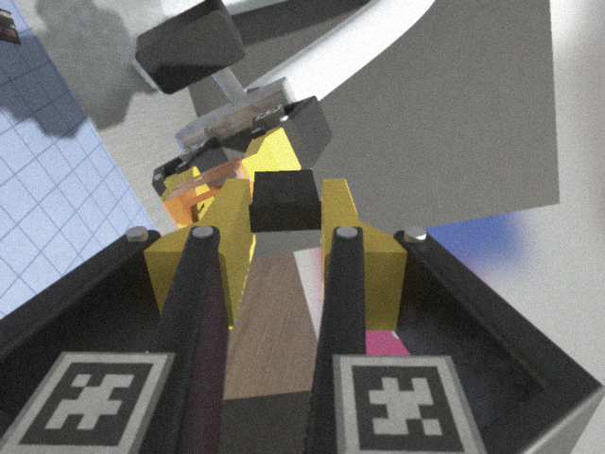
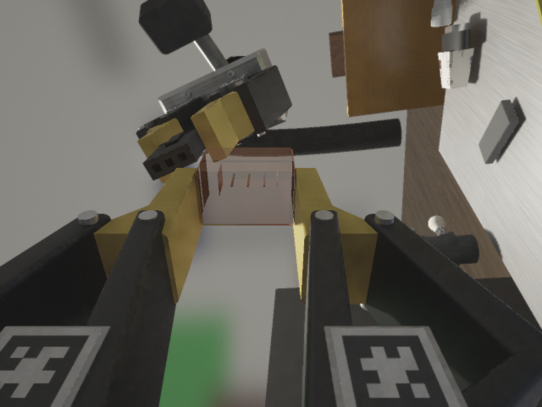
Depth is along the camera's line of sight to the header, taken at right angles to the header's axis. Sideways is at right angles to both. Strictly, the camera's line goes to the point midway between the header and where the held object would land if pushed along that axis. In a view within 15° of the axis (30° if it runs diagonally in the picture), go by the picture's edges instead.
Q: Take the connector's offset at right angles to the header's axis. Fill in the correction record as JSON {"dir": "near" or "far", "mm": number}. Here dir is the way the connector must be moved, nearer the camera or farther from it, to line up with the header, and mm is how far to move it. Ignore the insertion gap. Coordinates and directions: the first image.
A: {"dir": "far", "mm": 24.2}

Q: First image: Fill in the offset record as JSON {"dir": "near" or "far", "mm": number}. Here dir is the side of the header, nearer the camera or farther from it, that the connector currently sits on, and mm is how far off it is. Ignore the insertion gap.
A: {"dir": "near", "mm": 24.2}

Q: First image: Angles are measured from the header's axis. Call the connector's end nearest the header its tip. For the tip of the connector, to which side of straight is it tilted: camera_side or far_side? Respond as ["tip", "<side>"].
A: ["tip", "camera_side"]

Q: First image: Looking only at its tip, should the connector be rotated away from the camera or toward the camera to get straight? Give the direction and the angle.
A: Away from the camera, 3°

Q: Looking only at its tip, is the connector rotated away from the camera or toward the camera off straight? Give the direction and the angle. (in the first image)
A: Toward the camera, 3°

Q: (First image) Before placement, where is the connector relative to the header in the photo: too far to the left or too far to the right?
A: It's too far to the right.

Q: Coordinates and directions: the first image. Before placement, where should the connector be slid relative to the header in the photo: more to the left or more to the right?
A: It should be slid more to the left.

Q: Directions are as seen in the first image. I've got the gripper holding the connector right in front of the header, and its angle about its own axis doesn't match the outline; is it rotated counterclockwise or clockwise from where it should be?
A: It's rotated 23° clockwise from where it should be.

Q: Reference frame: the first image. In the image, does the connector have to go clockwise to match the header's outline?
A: No.

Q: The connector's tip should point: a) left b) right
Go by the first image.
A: b

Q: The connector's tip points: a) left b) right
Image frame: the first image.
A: a

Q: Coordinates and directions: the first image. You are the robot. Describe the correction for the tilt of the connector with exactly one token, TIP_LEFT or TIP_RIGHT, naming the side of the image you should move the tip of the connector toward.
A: TIP_RIGHT
